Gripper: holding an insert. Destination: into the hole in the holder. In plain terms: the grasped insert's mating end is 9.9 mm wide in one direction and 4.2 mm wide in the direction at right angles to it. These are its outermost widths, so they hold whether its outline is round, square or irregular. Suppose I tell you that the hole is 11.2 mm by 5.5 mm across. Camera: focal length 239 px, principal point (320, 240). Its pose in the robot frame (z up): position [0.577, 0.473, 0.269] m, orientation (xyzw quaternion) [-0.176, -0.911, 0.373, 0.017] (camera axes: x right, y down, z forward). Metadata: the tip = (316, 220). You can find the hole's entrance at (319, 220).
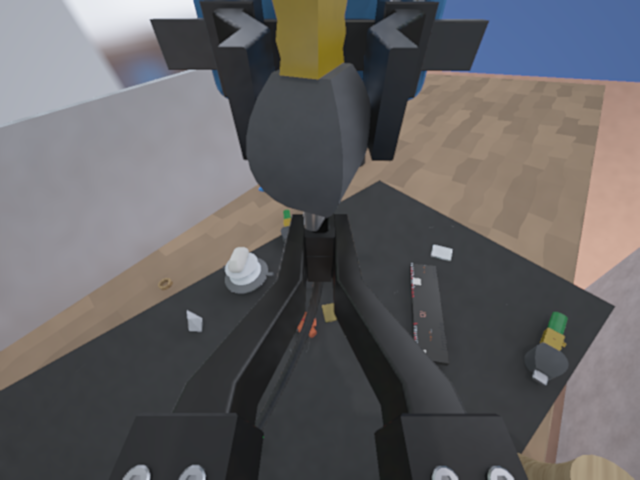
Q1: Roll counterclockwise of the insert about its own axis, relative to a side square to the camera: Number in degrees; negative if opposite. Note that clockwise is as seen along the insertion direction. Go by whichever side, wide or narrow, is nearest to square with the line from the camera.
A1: -23
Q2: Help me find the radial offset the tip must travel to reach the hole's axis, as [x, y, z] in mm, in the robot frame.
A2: [-2.4, -3.4, -0.1]
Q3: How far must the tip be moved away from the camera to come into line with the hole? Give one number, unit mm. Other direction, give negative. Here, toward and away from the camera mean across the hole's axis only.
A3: +4
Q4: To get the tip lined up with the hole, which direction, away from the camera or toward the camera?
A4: Away
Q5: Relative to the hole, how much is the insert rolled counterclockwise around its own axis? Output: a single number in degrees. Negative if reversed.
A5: -21
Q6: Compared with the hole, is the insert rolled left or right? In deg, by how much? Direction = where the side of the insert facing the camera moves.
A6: 21° left
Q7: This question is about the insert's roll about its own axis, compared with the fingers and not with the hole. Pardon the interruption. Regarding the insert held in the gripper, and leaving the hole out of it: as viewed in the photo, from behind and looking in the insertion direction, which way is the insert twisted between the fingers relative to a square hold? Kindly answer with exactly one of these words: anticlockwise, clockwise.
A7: clockwise
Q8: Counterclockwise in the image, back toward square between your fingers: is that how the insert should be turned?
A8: Yes
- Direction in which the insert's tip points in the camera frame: [0.00, 0.69, 0.73]
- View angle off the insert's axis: 48°
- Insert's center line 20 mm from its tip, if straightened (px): (315, 156)
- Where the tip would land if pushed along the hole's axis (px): (316, 229)
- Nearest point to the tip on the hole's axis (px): (319, 211)
